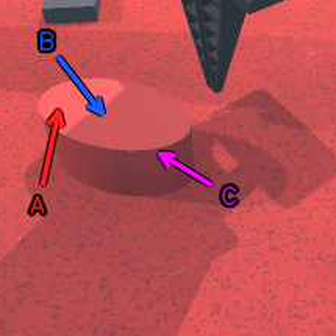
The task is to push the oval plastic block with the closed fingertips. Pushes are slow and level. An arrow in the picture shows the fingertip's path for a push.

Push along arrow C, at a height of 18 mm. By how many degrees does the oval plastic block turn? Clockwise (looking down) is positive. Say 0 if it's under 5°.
0
